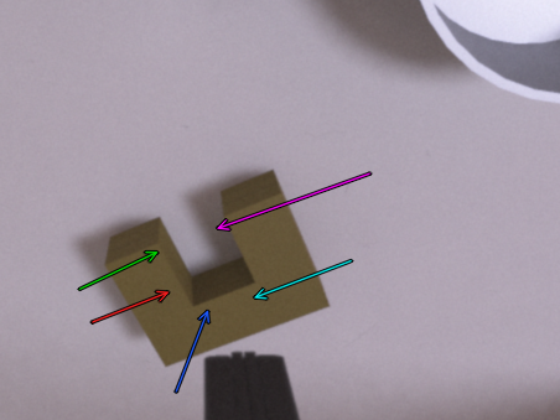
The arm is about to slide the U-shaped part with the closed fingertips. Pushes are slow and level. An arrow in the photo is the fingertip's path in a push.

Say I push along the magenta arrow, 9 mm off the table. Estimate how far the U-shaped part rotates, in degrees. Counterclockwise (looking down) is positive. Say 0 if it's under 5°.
24
